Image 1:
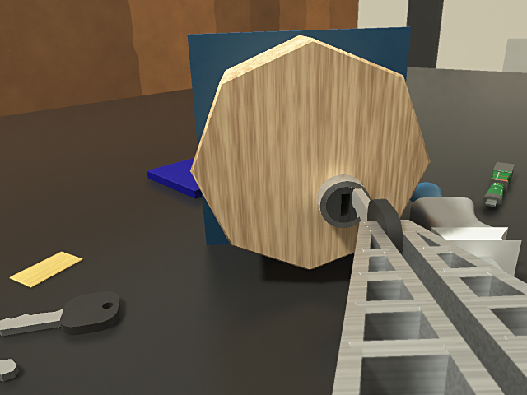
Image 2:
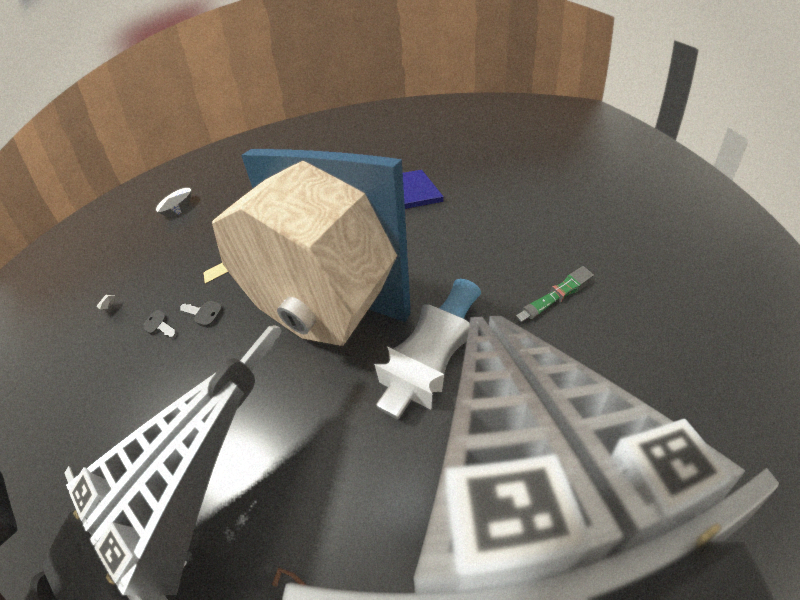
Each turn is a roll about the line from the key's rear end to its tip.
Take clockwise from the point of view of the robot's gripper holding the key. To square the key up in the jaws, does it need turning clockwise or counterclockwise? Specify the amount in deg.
0 degrees

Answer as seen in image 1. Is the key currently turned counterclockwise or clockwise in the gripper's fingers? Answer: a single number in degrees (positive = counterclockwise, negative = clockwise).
0
